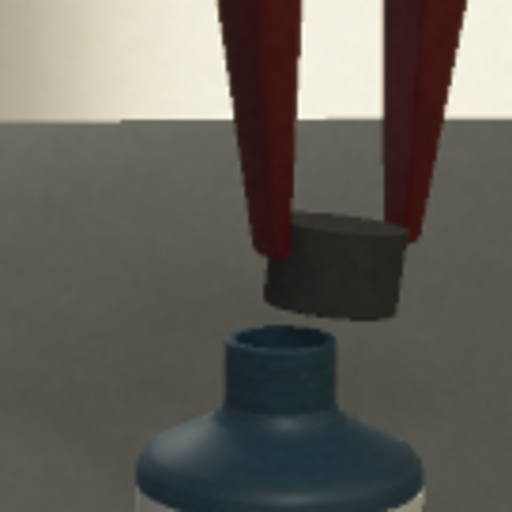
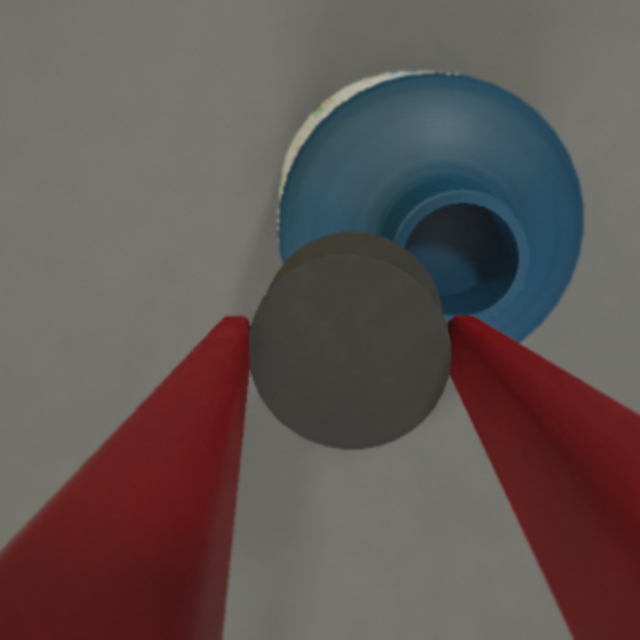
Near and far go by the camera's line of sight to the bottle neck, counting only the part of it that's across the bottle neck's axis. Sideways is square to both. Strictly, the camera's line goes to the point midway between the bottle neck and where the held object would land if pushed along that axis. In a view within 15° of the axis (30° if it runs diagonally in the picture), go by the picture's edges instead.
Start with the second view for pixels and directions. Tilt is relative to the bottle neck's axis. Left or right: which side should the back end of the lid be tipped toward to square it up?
Right
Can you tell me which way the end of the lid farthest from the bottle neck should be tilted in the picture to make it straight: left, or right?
Right
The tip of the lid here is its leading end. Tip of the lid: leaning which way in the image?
Right
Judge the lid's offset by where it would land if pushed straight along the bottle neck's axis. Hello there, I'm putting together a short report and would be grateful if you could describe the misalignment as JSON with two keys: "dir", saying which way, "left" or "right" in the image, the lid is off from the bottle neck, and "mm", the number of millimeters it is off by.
{"dir": "left", "mm": 20.4}
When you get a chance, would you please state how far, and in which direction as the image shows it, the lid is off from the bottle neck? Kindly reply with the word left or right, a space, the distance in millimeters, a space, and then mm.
left 20.4 mm
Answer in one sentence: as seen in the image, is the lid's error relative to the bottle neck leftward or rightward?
Its error is leftward.
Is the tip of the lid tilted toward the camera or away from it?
away
